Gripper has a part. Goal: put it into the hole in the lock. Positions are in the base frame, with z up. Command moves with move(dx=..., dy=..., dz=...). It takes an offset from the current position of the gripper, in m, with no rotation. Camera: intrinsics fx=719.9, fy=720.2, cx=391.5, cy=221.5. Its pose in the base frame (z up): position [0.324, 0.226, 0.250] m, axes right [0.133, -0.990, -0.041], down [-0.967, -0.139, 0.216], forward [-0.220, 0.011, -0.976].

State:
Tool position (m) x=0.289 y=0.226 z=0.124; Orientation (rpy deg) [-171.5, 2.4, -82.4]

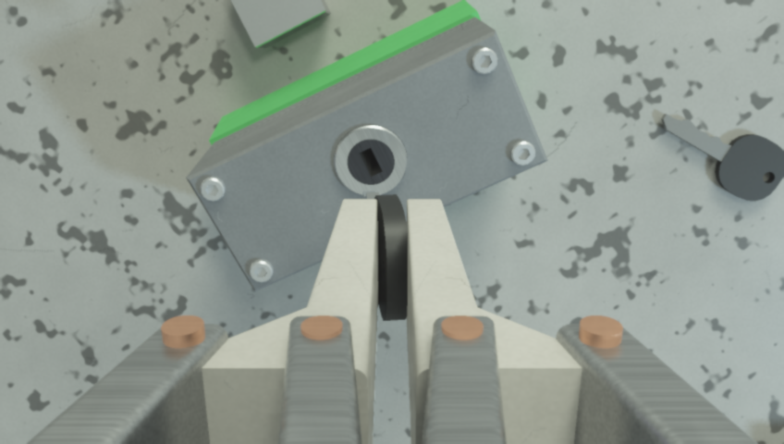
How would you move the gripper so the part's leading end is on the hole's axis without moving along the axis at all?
move(dx=-0.001, dy=-0.001, dz=0.000)
